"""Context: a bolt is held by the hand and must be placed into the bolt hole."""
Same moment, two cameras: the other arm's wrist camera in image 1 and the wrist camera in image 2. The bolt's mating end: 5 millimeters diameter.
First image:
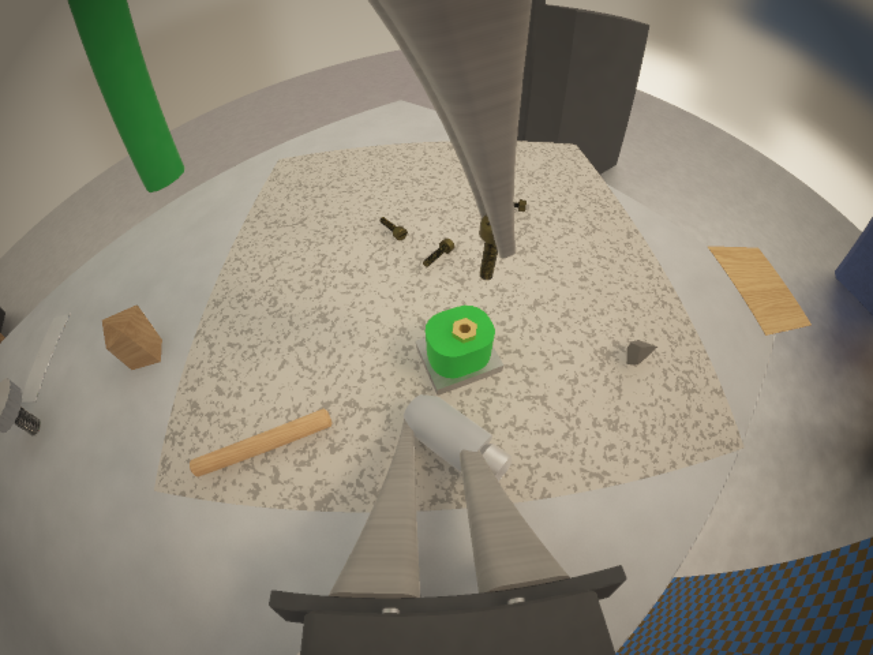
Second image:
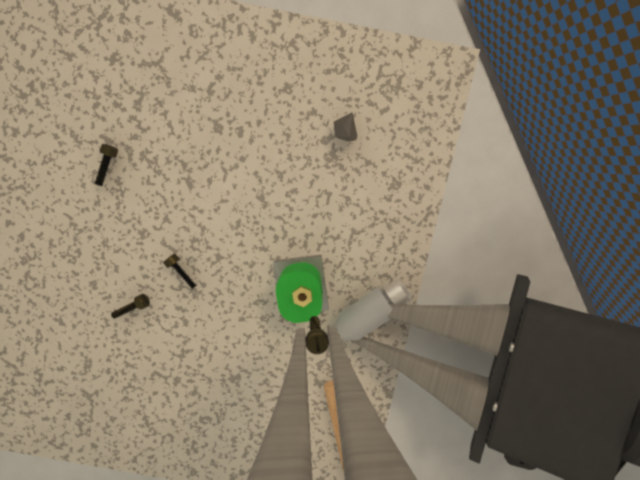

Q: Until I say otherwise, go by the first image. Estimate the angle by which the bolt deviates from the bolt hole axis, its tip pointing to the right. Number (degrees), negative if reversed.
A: -3

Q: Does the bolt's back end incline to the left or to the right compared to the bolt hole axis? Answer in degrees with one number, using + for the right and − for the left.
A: +3

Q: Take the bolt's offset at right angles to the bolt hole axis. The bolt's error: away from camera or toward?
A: Toward the camera.

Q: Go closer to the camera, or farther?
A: Farther.

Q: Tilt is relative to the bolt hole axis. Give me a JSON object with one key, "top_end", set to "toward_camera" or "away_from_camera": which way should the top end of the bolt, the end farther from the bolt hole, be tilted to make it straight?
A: {"top_end": "away_from_camera"}

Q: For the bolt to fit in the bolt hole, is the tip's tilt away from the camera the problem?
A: Yes
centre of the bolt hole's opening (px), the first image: (464, 328)
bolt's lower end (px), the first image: (485, 275)
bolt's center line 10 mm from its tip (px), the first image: (489, 256)
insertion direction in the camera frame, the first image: [0.02, 0.60, 0.80]
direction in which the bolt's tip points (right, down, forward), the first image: [-0.02, 0.54, 0.84]
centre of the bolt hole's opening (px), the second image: (302, 297)
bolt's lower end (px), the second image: (314, 320)
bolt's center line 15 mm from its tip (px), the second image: (316, 334)
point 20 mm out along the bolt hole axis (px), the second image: (299, 310)
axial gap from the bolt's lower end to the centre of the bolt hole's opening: 41.0 mm
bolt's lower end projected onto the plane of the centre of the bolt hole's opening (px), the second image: (316, 291)
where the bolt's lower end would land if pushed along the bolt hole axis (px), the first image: (477, 341)

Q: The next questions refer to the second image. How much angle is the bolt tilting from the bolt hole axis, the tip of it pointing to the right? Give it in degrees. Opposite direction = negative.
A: -5

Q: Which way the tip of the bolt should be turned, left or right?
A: It should be turned to the right.

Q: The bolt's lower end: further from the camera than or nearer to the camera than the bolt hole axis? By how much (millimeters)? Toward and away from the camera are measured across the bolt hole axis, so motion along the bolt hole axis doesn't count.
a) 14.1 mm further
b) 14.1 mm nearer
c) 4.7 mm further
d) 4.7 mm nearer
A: d

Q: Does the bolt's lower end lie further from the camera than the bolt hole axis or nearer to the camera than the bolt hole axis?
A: nearer
